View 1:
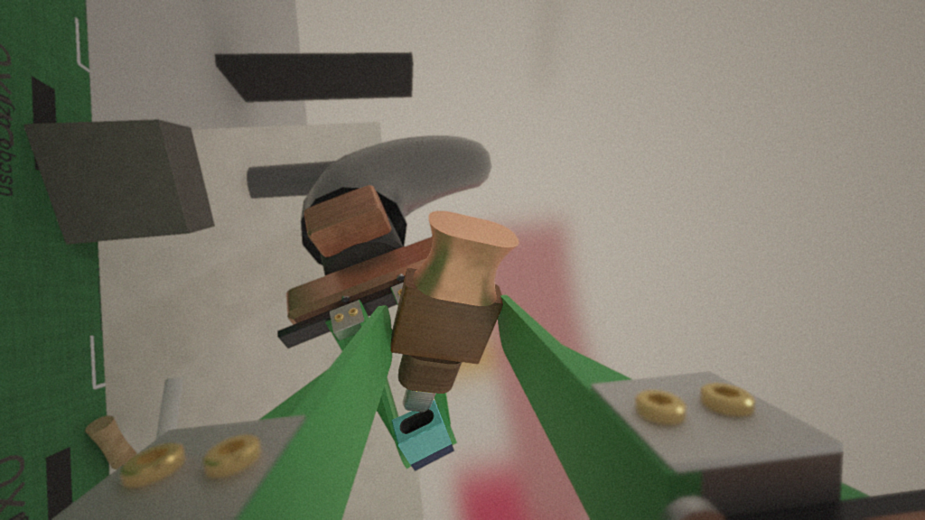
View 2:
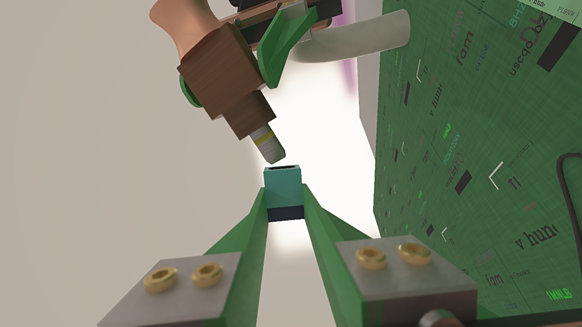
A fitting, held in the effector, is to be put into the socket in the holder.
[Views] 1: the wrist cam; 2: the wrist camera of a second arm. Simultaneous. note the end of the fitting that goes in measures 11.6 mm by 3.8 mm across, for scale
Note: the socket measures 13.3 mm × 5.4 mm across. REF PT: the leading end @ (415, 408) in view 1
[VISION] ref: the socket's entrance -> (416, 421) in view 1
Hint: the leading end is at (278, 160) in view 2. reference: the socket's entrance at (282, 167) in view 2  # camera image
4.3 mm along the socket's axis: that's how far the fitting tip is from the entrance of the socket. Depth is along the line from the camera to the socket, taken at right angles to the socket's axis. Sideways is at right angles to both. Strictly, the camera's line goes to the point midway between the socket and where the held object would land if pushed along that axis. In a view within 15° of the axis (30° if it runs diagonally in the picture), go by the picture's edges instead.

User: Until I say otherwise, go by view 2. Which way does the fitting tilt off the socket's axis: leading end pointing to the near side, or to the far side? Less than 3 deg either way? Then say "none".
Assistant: none

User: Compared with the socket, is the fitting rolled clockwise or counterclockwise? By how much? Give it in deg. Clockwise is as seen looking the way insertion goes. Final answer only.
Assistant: Clockwise, 18 deg

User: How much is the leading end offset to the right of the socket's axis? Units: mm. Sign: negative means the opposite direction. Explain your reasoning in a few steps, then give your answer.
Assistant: Leading end at (278, 160), socket at (282, 167)
Gap along the axis ≈ 4.3 mm
Pushed straight in, it lands at (279, 169)
Its miss has a component of 2.7 px left
Scale that way ≈ 1.95 px/mm
Offset = 2.7 / 1.95 = 1.4 mm
Answer: -1.4

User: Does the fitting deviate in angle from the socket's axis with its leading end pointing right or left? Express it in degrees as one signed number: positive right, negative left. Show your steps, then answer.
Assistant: Leading end at (278, 160)
50 mm back along its center line: (220, 69)
If it were straight, that would be at (269, 53)
The difference has a component of 50.6 px left
At about 2.22 px/mm, that's 50.6 / 2.22 = 22.8 mm
Its tail end leans asin(22.8 / 50) = 27° that way, so its leading end points right
Answer: 27

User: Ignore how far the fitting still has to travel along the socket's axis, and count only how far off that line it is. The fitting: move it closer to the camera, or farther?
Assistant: Farther

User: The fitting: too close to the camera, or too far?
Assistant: Too close

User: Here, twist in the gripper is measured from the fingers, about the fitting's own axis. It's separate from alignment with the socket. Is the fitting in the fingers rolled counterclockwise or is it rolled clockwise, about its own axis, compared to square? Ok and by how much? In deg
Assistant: 0 deg

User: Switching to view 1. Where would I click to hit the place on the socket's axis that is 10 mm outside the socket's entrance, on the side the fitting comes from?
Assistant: (410, 409)

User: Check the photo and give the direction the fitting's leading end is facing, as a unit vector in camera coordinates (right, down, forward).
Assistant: [-0.27, 0.84, 0.46]

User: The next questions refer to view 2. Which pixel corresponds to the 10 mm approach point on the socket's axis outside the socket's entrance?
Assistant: (280, 148)

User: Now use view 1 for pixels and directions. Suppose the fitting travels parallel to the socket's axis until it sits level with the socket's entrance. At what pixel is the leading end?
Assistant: (417, 413)
